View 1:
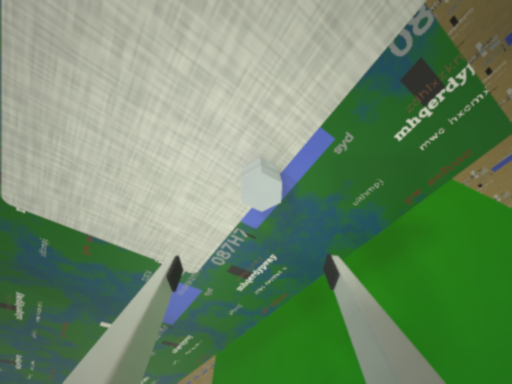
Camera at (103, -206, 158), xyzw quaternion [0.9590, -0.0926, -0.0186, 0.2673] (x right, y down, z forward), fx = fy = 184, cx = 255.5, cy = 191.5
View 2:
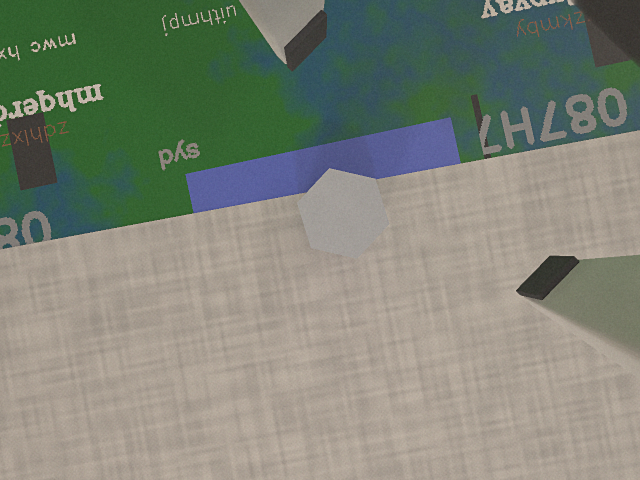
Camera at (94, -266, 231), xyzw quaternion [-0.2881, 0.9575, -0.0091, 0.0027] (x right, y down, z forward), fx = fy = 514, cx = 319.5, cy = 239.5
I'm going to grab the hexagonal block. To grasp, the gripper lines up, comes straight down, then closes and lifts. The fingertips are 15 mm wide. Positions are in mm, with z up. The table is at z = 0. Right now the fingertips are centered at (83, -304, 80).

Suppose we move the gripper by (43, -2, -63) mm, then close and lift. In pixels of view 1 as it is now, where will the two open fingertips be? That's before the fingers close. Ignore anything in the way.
(249, 199) and (349, 199)

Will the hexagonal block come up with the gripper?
No.
